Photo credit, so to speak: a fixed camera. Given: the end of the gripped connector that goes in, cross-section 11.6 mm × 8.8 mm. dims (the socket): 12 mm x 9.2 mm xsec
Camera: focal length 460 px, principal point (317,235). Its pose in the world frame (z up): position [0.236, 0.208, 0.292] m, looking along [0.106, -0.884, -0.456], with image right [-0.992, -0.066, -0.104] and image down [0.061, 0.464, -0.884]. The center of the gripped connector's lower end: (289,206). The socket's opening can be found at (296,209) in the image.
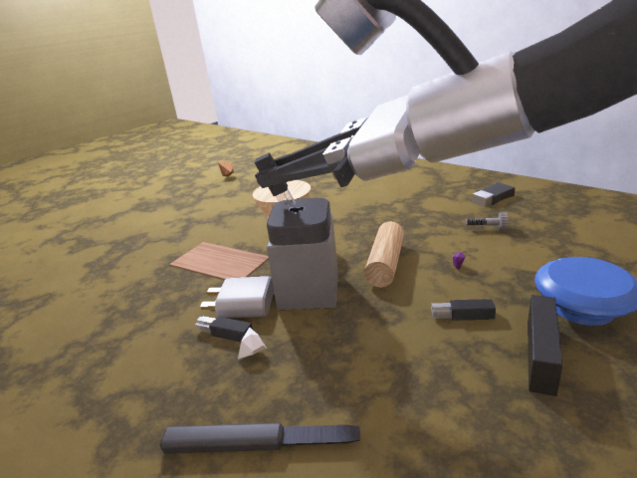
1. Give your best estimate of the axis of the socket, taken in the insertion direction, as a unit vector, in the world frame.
[0.00, 0.00, -1.00]
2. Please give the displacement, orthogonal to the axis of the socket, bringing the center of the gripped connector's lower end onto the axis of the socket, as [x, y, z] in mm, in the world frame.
[-6.2, 1.3, 0.0]
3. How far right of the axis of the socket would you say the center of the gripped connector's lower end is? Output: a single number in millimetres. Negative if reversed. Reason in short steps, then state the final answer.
Tip at (289,206), socket at (296,209)
Gap along the axis ≈ 3.0 mm
Pushed straight in, it lands at (289,209)
Its miss has a component of 6.8 px left
Scale that way ≈ 1.16 px/mm
Offset = 6.8 / 1.16 = 5.9 mm
Answer: -5.9
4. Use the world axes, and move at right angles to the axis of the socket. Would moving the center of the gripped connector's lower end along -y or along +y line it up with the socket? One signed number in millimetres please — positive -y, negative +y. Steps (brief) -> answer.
Move right ≈ 5.9 mm, along [-0.99, -0.17, 0.00]
Move farther from the camera ≈ -2.4 mm, along [0.17, -0.99, 0.00]
y: 5.9 × -0.17 + -2.4 × -0.99 = 1.4 mm
Answer: -1.4
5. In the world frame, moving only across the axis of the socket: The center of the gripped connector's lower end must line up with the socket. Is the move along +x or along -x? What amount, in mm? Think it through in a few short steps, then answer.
Move right ≈ 5.9 mm, along [-0.99, -0.17, 0.00]
Move farther from the camera ≈ -2.4 mm, along [0.17, -0.99, 0.00]
x: 5.9 × -0.99 + -2.4 × 0.17 = -6.2 mm
Answer: -x, 6.2 mm
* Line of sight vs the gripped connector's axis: 71°
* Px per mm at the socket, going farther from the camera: 0.5
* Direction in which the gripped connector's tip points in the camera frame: [0.44, 0.80, 0.41]
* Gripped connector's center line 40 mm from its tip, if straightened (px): (282,161)
